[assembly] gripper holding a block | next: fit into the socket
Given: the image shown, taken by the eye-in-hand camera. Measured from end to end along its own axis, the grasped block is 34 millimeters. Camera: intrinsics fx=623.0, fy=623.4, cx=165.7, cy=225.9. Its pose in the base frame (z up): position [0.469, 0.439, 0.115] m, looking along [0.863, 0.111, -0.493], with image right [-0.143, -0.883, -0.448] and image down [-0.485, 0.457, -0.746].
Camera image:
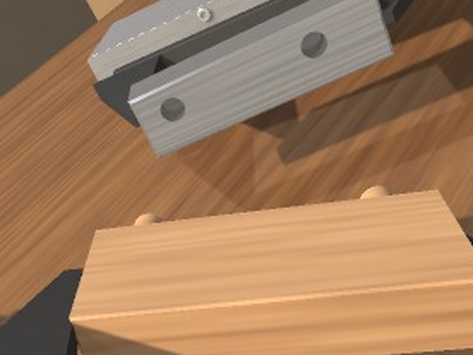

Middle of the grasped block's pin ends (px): (260, 213)
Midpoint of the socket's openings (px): (241, 78)
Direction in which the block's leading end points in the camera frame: [0.07, -0.53, 0.84]
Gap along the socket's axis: 69.3 mm
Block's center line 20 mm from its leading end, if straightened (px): (274, 272)
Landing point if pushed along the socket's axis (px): (232, 95)

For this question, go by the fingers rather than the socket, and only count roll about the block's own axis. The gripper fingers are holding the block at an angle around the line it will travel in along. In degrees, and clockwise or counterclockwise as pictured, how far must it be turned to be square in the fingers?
5 degrees, clockwise

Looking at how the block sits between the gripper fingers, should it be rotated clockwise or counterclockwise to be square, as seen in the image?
Clockwise

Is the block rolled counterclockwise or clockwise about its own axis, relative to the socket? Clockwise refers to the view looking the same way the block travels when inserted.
Clockwise

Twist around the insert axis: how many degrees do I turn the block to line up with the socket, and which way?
16°, counterclockwise

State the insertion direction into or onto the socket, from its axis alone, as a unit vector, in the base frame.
[0.99, -0.15, -0.05]

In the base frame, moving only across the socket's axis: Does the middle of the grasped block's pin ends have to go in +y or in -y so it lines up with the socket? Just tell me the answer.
-y

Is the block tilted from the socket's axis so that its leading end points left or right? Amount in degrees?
4° right

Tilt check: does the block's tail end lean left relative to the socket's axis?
Yes

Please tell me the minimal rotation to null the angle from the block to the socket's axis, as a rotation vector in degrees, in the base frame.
[0, 0, 4]

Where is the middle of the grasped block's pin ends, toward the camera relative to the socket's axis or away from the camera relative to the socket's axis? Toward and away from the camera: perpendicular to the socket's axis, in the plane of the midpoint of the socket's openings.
Away

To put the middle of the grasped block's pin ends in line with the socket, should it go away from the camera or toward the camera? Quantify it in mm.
4.0 mm toward

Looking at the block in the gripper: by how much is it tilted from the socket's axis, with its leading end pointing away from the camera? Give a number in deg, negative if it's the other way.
-1

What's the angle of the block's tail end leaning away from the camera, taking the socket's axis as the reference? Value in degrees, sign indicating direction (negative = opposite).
1

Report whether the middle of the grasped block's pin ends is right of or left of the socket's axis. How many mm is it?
3.8 mm left

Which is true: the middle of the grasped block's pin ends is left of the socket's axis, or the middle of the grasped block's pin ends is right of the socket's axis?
Left
